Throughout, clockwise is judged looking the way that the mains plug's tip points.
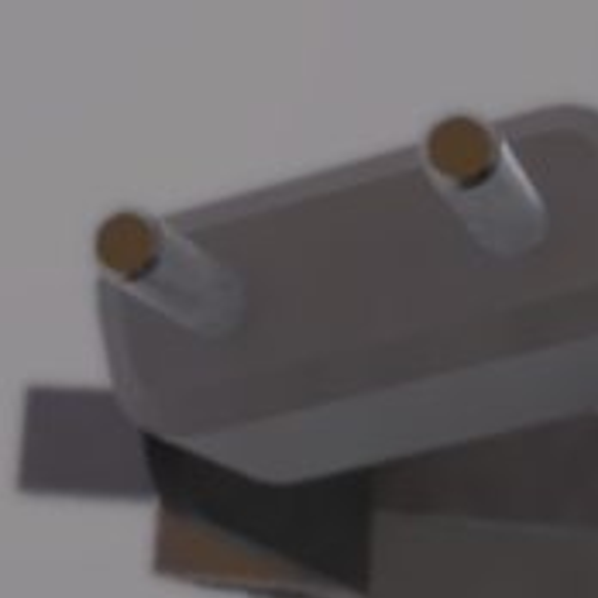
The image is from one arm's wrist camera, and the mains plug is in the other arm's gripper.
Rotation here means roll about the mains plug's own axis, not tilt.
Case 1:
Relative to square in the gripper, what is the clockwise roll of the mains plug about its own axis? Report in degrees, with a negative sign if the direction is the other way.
16
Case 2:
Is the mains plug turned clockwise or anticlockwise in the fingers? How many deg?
16° clockwise
